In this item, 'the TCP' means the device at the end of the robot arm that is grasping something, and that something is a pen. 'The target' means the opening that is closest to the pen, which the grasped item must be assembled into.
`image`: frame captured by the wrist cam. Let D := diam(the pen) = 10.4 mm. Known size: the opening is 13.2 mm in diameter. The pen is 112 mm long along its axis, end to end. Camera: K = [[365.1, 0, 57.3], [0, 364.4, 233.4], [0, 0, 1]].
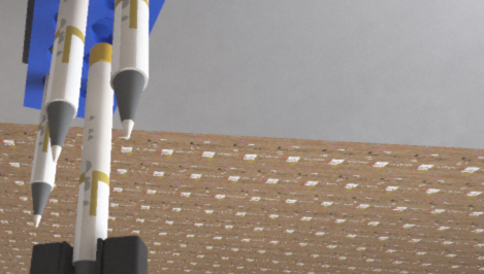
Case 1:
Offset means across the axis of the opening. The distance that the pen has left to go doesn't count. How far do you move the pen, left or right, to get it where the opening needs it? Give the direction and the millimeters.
1 mm right
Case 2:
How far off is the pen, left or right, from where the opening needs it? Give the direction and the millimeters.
1 mm left
